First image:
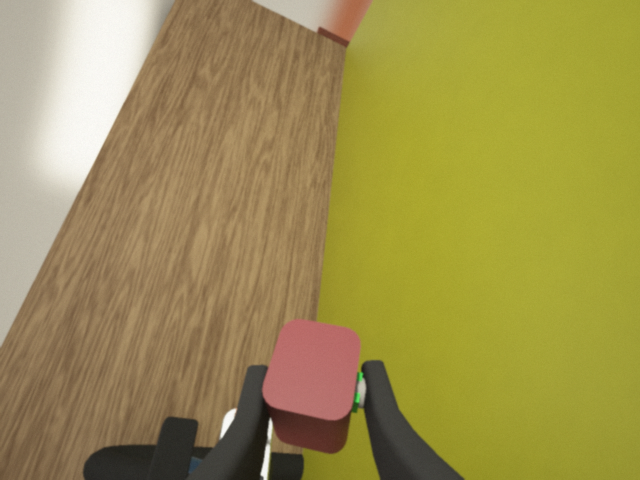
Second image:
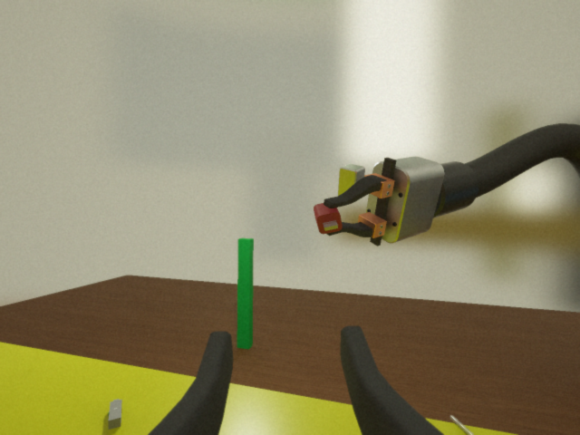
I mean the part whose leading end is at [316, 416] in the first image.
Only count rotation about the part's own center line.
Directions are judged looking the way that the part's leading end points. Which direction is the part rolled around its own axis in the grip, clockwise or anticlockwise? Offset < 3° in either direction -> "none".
clockwise
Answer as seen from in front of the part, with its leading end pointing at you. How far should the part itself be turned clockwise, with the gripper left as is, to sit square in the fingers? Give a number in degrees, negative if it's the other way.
14
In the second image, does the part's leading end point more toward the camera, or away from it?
toward
